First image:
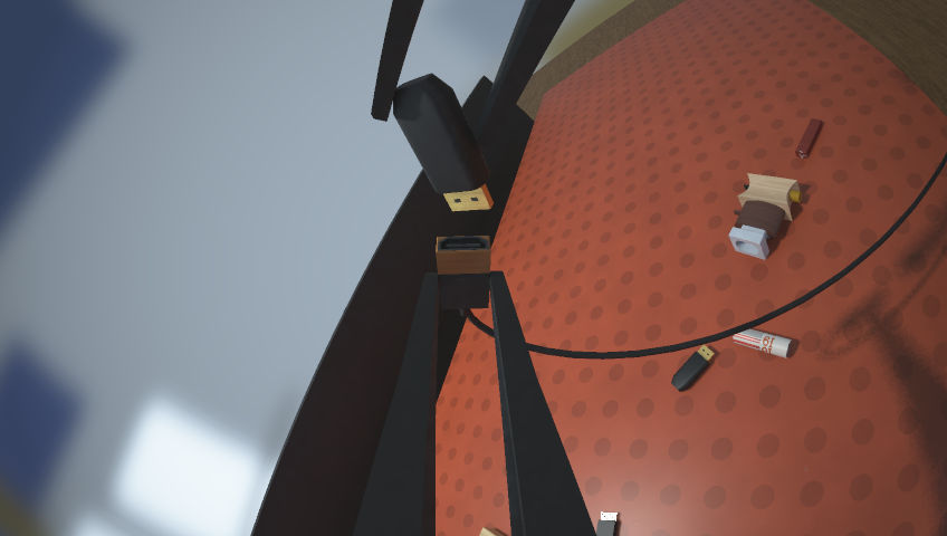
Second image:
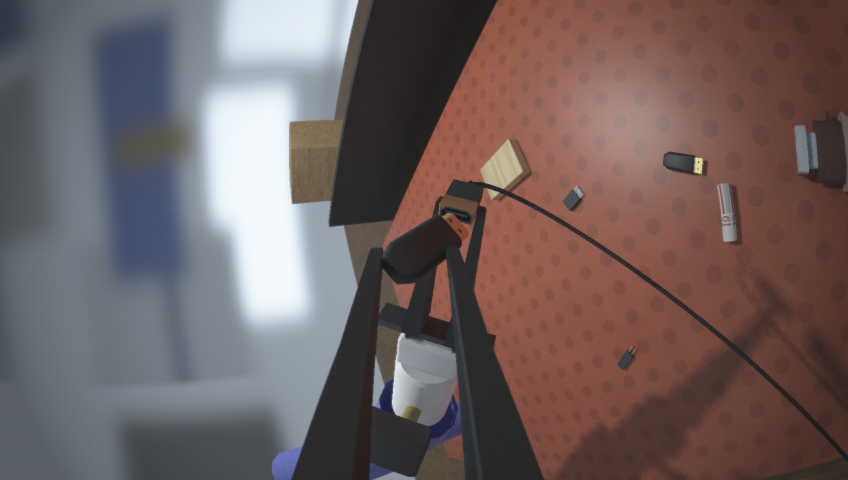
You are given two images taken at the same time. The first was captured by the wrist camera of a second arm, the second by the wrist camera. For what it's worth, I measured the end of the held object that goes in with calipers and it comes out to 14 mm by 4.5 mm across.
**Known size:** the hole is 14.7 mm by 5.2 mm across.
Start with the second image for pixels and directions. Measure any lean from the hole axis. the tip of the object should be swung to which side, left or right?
left

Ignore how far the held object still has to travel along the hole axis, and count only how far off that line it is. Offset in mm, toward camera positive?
4 mm

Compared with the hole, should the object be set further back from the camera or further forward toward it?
Further back

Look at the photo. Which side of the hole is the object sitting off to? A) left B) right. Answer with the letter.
B

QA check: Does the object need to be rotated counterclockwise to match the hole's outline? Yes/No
Yes

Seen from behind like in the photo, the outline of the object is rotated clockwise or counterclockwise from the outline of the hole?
clockwise
